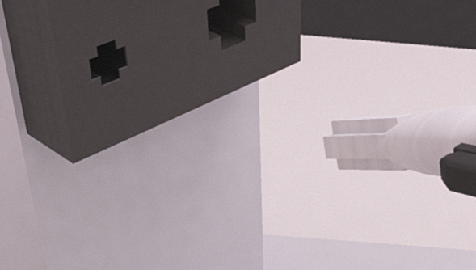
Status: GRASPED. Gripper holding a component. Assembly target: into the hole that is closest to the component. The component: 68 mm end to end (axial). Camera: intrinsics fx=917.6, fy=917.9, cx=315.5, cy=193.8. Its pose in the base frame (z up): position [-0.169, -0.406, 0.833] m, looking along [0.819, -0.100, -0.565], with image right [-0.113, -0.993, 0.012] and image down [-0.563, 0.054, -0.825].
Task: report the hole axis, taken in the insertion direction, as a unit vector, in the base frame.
[0.77, 0.64, 0.00]
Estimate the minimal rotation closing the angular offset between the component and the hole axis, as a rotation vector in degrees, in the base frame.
[17, -20, 6]
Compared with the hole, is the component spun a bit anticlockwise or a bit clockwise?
clockwise
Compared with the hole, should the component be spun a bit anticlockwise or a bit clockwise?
anticlockwise
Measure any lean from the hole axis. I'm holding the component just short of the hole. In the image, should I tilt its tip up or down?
Up
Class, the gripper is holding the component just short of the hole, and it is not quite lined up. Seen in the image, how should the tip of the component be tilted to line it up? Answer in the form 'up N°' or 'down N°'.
up 15°
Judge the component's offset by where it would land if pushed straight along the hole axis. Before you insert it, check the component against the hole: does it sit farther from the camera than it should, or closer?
Closer
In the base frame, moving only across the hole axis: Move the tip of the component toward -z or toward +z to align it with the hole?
-z
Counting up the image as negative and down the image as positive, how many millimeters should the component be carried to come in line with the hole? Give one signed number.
+7 mm
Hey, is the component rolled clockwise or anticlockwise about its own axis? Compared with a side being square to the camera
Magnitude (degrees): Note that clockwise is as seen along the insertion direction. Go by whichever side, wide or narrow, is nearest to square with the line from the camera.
Anticlockwise, 9 deg
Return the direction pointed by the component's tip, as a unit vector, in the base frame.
[0.75, 0.49, -0.44]
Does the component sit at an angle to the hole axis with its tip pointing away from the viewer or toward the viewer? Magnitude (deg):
Away, 22 deg
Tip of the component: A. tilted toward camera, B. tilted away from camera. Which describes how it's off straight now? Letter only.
B
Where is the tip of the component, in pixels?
(342, 143)
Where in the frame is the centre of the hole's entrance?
(108, 63)
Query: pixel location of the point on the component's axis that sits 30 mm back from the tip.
(462, 141)
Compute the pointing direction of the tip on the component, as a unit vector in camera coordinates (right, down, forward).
[-0.58, -0.03, 0.82]
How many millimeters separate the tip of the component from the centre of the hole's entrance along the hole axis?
70 mm
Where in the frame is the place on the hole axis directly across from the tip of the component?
(339, 185)
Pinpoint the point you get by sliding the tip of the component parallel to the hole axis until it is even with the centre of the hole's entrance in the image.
(106, 26)
